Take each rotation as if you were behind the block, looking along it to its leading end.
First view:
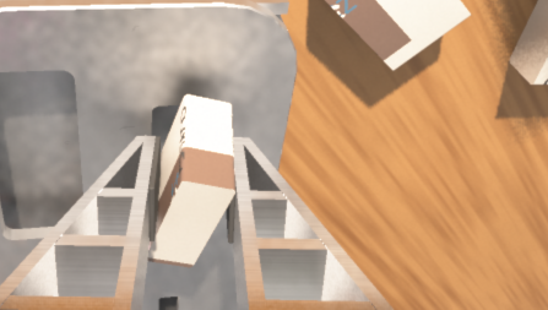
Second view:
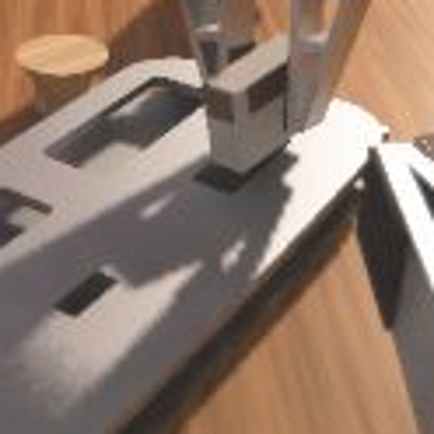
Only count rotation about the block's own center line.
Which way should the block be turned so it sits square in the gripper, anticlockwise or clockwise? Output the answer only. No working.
Anticlockwise
